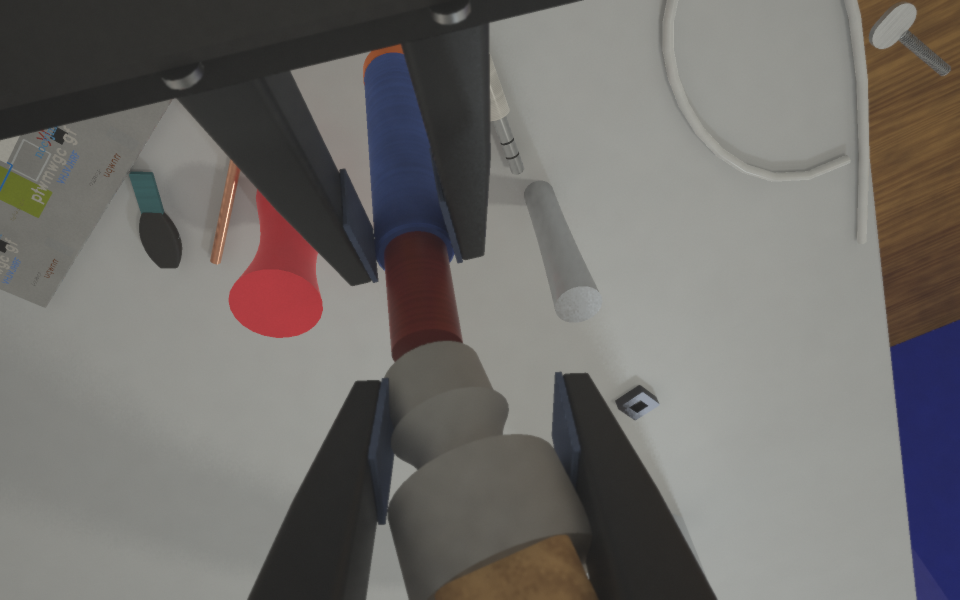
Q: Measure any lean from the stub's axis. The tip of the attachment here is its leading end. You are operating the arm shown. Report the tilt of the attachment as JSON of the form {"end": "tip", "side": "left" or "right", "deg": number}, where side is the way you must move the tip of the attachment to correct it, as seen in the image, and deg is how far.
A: {"end": "tip", "side": "right", "deg": 11}

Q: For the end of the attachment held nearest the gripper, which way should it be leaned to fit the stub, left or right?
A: left

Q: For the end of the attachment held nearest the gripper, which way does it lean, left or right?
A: right

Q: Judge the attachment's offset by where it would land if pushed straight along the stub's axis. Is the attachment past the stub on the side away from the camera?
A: Yes

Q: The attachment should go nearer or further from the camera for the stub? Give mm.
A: Nearer, 1.7 mm.

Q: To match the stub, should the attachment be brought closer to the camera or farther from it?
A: Closer

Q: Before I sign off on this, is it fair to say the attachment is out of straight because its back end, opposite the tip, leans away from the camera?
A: No
